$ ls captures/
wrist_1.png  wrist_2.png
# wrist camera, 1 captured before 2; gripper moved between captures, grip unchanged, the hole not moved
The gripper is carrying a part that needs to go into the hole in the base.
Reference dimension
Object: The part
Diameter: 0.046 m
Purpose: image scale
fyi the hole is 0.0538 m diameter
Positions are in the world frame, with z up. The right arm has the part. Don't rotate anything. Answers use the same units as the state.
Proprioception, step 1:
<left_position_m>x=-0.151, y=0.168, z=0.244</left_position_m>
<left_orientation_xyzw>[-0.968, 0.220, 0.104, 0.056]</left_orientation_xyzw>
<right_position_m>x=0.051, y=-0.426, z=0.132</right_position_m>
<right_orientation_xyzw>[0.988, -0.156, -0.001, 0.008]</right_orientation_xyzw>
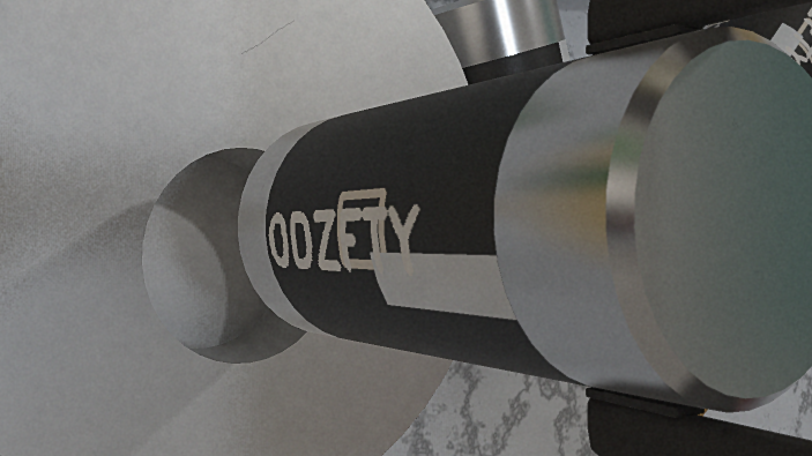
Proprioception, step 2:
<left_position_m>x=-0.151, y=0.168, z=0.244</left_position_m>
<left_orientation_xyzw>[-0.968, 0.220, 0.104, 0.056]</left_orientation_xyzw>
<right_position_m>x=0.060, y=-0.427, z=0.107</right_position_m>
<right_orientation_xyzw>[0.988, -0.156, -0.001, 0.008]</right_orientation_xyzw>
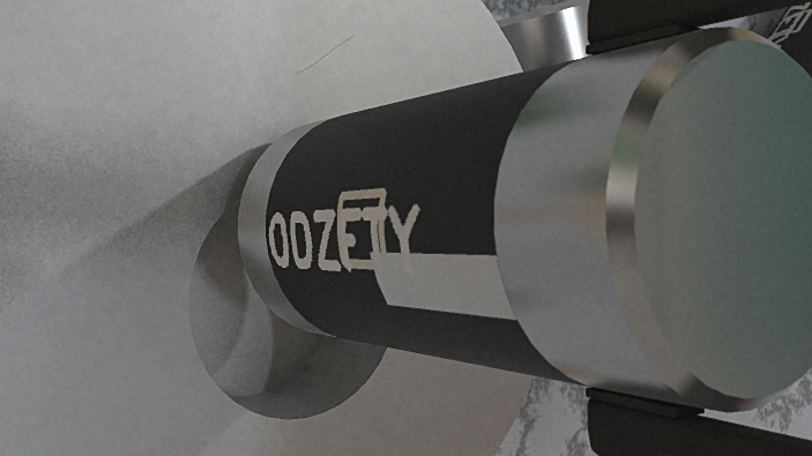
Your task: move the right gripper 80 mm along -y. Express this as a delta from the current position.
x=0.000, y=-0.080, z=0.000
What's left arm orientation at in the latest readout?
[-0.968, 0.220, 0.104, 0.056]
